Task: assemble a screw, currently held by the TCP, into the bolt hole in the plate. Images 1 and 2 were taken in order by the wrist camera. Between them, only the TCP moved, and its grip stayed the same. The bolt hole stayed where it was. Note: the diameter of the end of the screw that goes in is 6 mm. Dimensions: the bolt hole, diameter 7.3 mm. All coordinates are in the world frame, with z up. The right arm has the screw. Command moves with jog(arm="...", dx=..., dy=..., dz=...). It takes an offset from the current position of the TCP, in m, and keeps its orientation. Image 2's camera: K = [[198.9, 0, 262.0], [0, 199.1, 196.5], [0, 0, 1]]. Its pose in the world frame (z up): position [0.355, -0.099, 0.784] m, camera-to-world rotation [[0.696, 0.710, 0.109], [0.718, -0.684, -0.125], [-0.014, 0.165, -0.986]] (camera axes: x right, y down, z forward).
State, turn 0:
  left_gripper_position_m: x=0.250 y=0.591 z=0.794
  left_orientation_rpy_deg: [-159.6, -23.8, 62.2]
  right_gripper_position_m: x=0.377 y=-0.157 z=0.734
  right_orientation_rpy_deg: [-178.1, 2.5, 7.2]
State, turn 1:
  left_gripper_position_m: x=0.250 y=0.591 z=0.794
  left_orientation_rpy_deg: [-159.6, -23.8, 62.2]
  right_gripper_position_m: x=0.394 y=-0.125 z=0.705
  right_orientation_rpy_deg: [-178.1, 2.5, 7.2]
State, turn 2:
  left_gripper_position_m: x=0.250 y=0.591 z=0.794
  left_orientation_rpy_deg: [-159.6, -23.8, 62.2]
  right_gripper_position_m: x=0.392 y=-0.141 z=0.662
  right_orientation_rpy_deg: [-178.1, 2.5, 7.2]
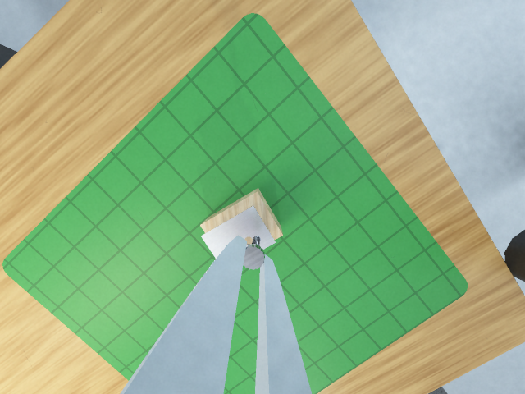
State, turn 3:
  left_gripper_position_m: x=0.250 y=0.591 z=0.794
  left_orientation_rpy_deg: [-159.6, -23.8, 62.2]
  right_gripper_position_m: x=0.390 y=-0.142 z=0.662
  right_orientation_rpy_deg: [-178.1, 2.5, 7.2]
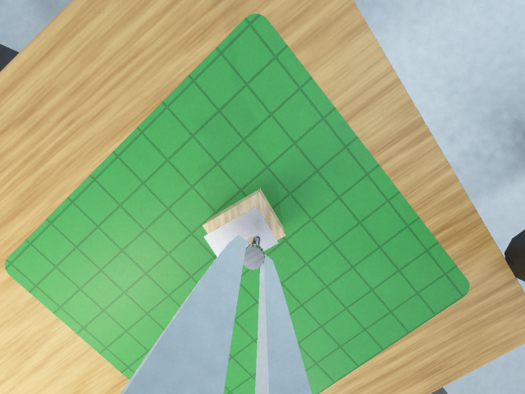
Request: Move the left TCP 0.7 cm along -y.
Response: jog(arm="left", dx=0.000, dy=-0.007, dz=0.000)
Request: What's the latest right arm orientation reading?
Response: [-178.1, 2.5, 7.2]
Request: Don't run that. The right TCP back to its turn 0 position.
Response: jog(arm="right", dx=-0.013, dy=-0.015, dz=0.072)
